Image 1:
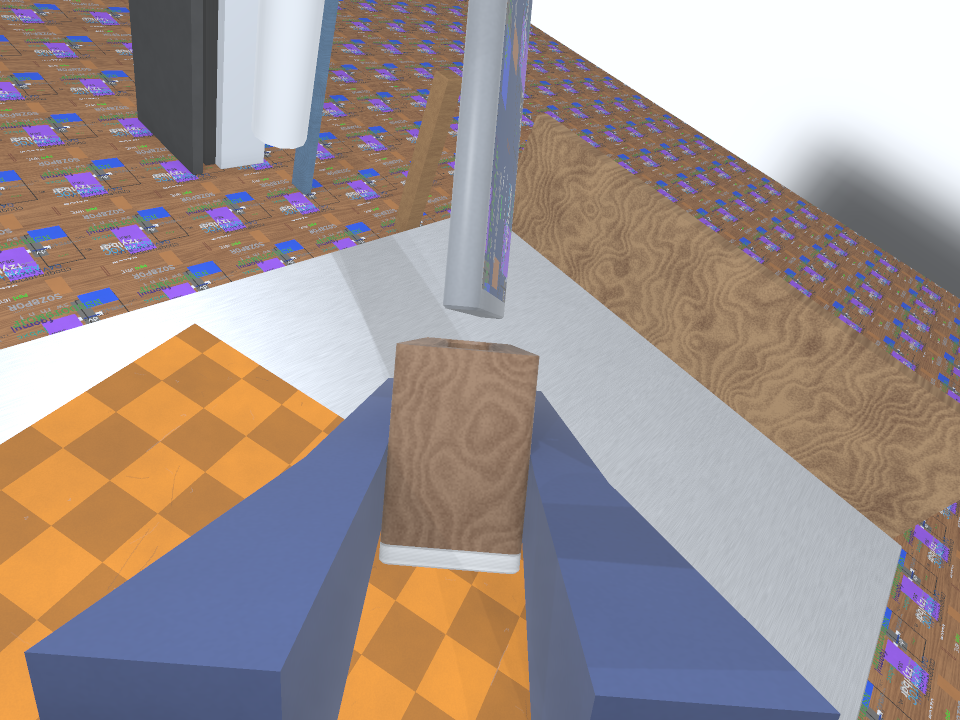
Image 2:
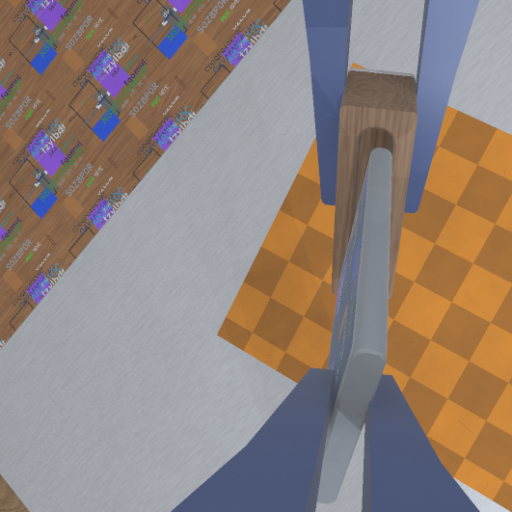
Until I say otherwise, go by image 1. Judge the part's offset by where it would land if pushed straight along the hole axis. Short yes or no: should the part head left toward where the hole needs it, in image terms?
Yes
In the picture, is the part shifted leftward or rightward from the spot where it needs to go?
It's shifted rightward.
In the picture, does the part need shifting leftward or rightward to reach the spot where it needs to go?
It needs shifting leftward.
